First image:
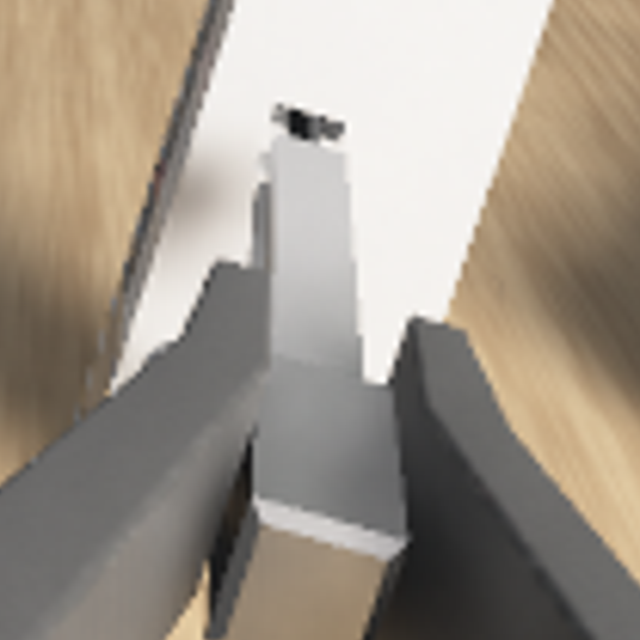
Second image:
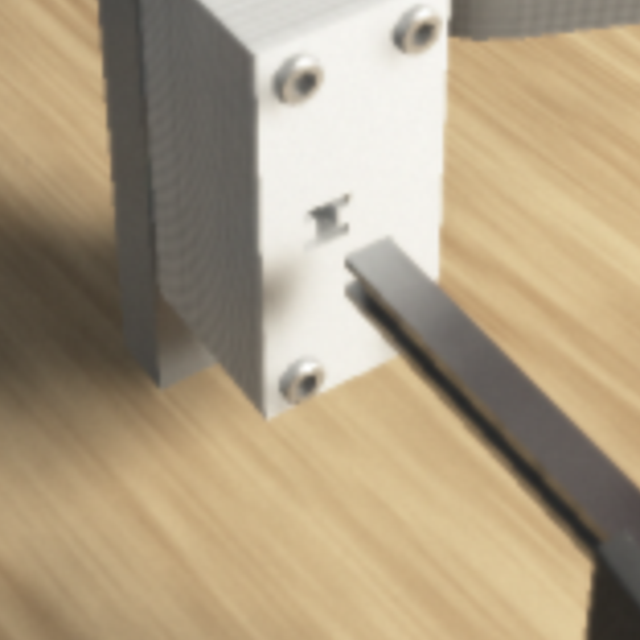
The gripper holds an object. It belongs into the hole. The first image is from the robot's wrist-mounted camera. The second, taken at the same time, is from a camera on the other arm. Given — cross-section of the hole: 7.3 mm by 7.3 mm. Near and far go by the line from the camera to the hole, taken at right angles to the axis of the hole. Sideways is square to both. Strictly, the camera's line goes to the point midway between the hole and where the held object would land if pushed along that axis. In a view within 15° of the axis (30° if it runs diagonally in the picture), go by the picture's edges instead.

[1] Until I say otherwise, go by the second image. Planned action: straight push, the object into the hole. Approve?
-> Yes. It's lined up and straight, so guide it straight in.

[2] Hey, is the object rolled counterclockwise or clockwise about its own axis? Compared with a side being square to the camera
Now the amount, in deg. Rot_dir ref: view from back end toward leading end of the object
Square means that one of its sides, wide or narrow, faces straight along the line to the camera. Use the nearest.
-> Can't tell exactly from this view: somewhere between 49 degrees clockwise and 19 degrees clockwise. I'd look again from closer, or from another side.
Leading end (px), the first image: (299, 176)
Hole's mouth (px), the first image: (299, 147)
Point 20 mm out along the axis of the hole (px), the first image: (301, 212)
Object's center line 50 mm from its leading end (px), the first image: (302, 383)
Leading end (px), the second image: (366, 265)
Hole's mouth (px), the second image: (327, 223)
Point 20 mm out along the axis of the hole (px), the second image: (415, 315)
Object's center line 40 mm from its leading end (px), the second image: (562, 470)
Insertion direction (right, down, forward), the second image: [-0.54, -0.46, 0.71]
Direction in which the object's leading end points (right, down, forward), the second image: [-0.53, -0.46, 0.71]
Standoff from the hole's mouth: 9.3 mm
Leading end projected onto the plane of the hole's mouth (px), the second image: (326, 223)
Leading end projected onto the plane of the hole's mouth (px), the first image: (299, 147)

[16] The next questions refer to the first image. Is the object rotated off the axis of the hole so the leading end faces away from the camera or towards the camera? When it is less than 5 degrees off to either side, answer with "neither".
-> neither

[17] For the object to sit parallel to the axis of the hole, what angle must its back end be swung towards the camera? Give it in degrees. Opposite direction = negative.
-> 0
